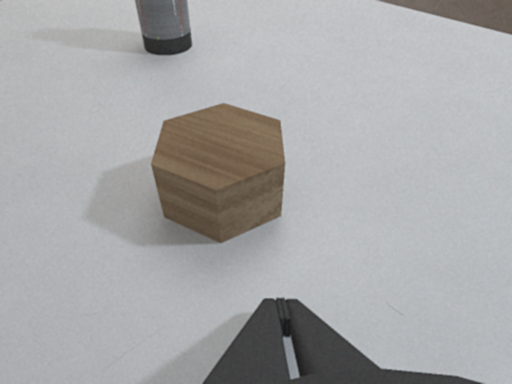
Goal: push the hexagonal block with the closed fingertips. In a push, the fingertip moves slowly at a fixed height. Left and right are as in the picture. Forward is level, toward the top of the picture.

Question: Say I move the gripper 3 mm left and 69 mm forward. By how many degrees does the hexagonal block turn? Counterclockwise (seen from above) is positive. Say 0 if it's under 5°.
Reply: 19

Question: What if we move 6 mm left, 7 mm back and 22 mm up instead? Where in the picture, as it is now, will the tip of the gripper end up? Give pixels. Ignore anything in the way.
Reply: [266, 292]

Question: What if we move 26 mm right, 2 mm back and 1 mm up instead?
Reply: [343, 308]

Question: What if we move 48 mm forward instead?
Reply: [275, 218]

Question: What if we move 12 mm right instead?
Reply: [310, 305]
